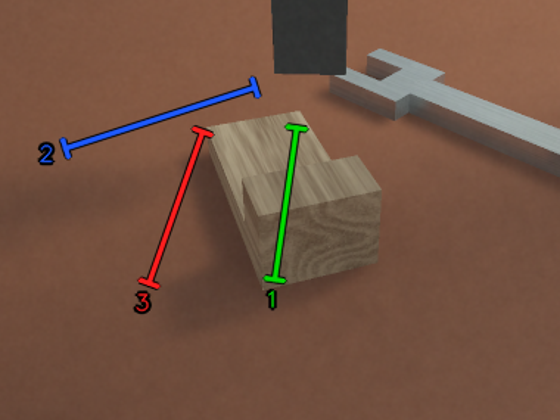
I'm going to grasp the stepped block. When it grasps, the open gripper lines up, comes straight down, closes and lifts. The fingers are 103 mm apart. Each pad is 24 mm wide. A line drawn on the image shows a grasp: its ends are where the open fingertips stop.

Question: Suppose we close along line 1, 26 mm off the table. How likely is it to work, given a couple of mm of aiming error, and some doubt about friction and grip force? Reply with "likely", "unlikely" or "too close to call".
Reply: likely
